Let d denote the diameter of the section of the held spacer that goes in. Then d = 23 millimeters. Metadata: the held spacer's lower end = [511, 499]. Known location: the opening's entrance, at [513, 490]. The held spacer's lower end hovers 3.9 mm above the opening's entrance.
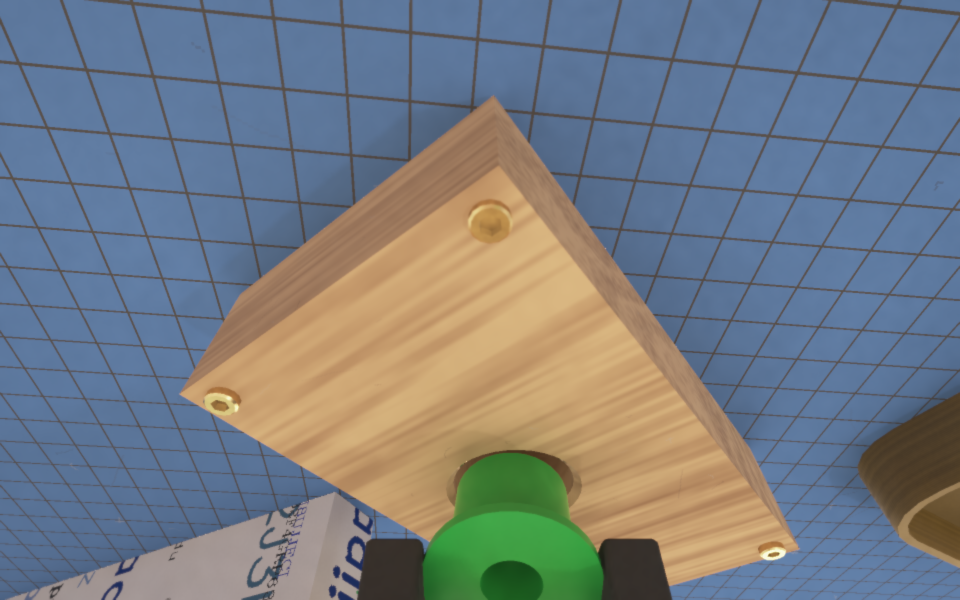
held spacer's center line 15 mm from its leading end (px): [511, 557]
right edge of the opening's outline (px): [574, 488]
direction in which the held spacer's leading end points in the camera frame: [0.06, -0.33, 0.94]
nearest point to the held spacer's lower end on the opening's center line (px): [514, 507]
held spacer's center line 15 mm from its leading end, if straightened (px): [515, 574]

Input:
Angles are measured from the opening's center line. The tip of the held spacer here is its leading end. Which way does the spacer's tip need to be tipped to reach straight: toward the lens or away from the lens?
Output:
Toward the lens, by 19°.

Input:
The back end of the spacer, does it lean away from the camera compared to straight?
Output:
No

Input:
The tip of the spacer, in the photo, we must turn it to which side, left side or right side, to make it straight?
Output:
left

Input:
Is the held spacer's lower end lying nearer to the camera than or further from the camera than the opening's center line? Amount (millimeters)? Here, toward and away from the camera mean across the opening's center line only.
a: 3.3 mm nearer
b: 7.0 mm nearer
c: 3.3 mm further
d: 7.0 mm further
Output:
a

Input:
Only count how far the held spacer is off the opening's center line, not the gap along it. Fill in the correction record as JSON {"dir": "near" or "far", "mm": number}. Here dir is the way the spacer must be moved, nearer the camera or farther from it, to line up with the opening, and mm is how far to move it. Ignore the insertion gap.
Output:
{"dir": "far", "mm": 3.3}
